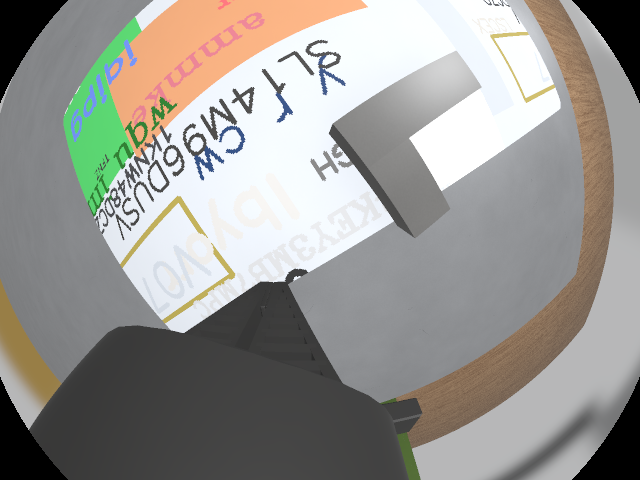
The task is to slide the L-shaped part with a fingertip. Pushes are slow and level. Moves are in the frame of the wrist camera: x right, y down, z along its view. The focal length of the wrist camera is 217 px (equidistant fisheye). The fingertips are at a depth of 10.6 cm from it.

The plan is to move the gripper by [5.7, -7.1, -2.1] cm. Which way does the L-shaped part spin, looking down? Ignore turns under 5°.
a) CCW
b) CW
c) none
c

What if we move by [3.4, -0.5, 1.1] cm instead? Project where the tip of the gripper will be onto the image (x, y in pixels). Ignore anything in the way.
[339, 276]

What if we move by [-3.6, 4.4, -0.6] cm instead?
[215, 362]
